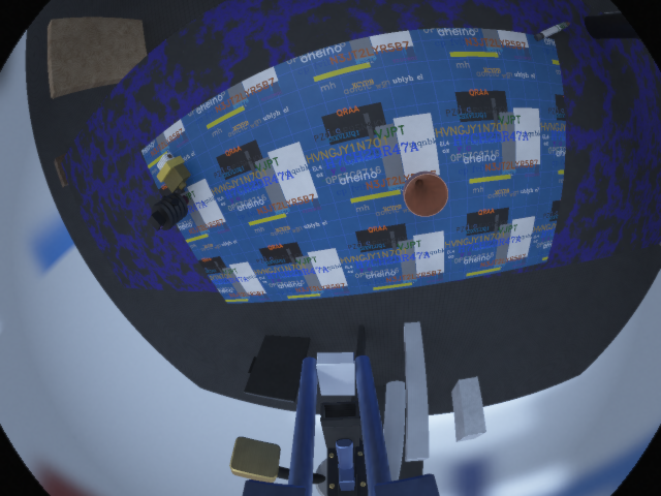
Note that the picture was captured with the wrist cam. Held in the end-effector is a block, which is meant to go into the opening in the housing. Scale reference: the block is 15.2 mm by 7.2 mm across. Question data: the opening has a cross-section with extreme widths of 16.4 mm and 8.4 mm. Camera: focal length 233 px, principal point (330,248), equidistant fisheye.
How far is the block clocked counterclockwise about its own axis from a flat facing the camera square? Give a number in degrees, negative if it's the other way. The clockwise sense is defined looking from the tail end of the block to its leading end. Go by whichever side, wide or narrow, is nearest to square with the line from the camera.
-5

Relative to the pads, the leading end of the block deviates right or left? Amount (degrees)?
2 degrees right

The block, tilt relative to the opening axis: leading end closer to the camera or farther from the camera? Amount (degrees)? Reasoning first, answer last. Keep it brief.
If it were straight, the block would be seen about 37° from end-on
It's seen about 37° from end-on
Its tail end leans 37 - 37 = 0°
Final answer: 0 degrees

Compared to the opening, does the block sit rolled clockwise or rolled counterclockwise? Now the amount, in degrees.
3 degrees clockwise

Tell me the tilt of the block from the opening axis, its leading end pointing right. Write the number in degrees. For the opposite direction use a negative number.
0
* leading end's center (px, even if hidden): (338,389)
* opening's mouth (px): (340,410)
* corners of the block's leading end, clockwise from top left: (323,384), (353,384), (353,394), (322,395)
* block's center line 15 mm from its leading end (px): (336,369)
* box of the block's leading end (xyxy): [322, 384, 353, 395]
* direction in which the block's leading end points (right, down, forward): [0.07, 0.95, 0.31]
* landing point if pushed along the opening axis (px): (339,409)
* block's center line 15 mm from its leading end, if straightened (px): (336,369)
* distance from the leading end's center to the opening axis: 0.5 mm
